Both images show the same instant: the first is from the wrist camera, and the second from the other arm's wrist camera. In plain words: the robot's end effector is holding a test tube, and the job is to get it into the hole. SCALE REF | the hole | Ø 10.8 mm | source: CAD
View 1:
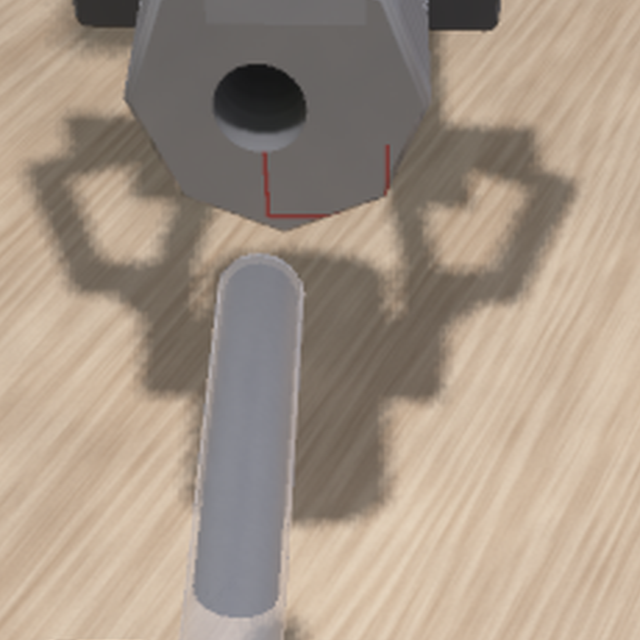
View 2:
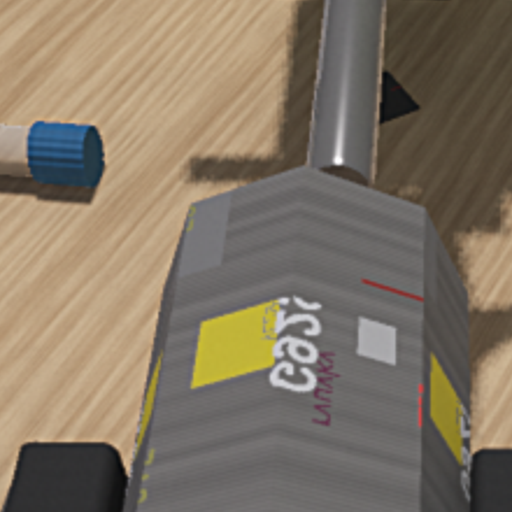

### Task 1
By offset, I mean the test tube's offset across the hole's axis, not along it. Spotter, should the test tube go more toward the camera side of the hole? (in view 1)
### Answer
Yes

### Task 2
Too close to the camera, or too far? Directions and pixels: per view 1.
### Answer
Too far.

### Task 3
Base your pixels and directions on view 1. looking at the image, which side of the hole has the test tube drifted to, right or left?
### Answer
right

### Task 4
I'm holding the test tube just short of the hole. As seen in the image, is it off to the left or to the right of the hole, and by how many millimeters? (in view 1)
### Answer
To the right, 2 mm

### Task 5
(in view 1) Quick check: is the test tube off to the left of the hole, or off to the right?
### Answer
It's off to the right.
